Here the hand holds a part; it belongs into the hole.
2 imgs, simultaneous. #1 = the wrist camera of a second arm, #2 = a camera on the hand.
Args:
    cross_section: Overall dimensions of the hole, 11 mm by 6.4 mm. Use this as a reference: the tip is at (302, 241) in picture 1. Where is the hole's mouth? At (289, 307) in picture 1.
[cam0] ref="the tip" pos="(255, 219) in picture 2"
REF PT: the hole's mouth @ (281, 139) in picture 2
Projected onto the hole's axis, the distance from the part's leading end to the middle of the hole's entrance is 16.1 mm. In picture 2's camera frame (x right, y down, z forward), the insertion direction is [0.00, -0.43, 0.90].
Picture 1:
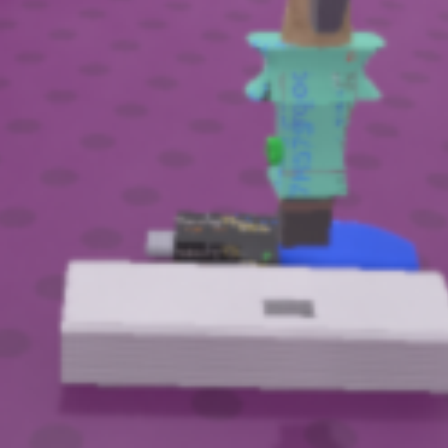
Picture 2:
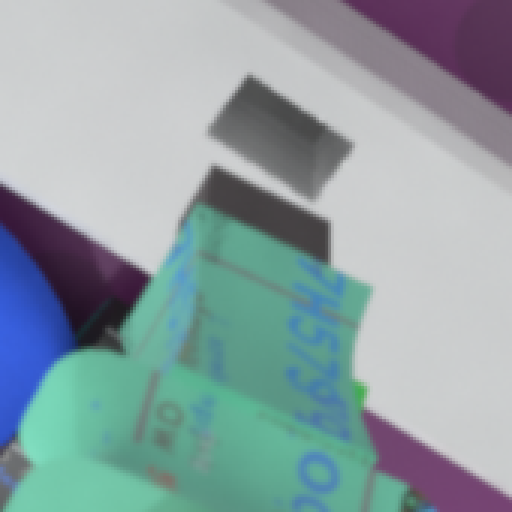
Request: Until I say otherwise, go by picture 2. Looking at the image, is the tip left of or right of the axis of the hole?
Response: left
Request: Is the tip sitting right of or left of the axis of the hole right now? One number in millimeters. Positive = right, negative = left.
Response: -1.5
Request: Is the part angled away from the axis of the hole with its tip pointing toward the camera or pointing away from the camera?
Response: toward
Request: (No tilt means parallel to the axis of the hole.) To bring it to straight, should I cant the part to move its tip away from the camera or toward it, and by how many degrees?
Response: Tip away from the camera, 4°
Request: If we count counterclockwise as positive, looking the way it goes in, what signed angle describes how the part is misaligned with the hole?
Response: 6°
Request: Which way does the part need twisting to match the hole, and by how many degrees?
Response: Clockwise, 6°
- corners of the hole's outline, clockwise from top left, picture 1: (262, 298), (312, 300), (316, 316), (264, 315)
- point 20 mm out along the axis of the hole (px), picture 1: (298, 227)
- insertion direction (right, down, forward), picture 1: [-0.07, 0.79, 0.61]
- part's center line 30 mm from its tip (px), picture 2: (234, 449)
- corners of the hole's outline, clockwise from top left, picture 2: (248, 74), (356, 145), (313, 202), (205, 133)
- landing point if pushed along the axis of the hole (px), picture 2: (263, 138)
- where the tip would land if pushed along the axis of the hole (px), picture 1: (294, 305)
